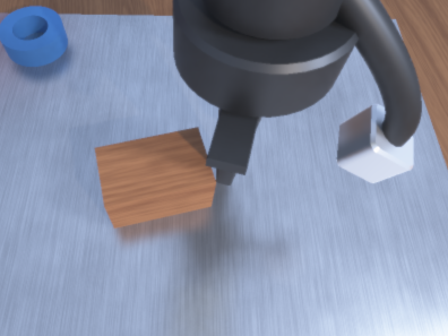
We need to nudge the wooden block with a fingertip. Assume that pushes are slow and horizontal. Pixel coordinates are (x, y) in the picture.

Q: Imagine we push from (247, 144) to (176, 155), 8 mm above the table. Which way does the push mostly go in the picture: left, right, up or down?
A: left

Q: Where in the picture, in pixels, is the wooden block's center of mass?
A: (155, 178)

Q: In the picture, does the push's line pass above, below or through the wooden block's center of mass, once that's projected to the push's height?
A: Above it

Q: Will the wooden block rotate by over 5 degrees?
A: Yes.
